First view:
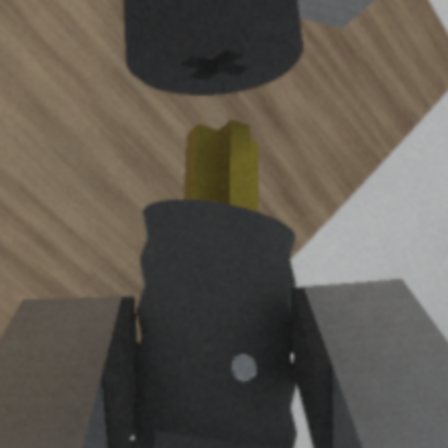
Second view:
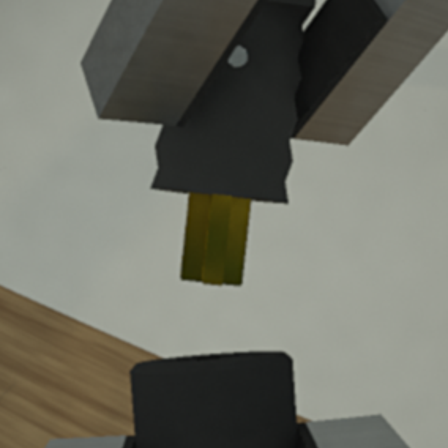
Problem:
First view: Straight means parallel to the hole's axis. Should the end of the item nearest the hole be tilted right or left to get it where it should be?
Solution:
left
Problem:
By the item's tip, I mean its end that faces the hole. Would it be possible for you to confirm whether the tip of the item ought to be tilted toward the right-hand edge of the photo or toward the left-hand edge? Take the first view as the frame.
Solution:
It ought to be tilted toward the left-hand edge.
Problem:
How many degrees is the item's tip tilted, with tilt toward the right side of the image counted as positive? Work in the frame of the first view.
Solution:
5°
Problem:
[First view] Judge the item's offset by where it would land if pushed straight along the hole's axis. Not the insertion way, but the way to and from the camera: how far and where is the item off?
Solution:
2.4 mm too close to the camera
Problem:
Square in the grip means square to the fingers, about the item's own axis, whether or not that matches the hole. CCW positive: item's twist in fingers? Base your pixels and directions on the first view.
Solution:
-30°
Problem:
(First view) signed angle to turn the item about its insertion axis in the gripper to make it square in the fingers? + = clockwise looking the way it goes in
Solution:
-30°
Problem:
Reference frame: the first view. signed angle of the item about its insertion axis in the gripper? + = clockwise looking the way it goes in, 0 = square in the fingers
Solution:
+30°
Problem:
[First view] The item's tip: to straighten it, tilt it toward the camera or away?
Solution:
Toward, by 11°.
